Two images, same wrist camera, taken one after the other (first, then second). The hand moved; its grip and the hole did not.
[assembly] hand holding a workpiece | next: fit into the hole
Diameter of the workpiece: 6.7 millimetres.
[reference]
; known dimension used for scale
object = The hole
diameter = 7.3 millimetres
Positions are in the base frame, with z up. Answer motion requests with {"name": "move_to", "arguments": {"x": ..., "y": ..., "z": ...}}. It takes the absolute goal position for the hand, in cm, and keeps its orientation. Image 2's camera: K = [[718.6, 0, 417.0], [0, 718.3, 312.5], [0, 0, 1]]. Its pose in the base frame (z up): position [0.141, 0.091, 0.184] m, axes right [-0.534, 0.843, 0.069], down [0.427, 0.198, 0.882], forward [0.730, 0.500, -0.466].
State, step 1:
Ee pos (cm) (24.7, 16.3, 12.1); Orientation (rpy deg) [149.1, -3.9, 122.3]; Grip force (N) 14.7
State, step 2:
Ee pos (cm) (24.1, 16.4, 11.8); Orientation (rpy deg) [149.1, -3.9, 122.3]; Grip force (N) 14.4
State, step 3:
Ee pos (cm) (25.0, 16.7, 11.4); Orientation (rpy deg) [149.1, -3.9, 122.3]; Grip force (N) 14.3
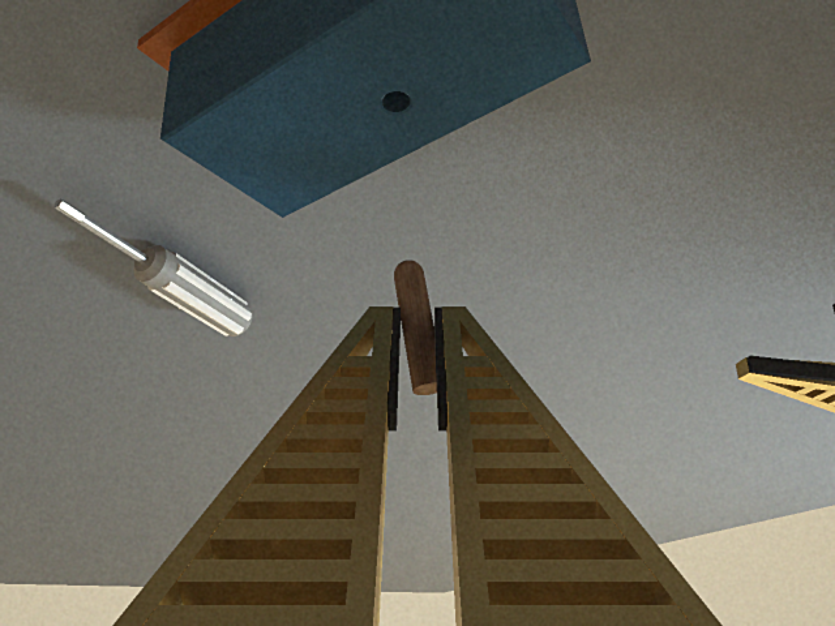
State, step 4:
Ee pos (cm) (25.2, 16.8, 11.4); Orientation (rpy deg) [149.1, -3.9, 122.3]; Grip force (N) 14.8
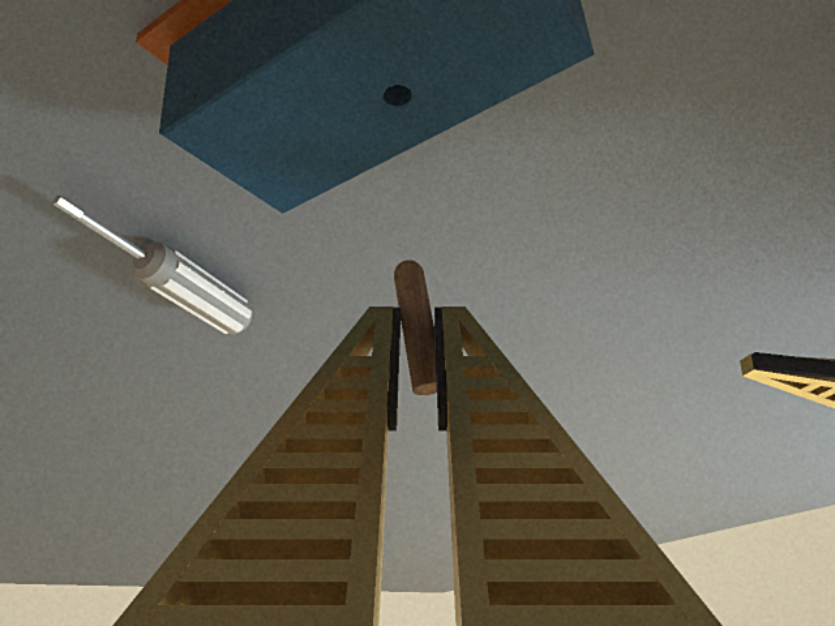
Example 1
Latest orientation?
[149.1, -3.9, 122.3]
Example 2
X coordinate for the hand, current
25.2 cm
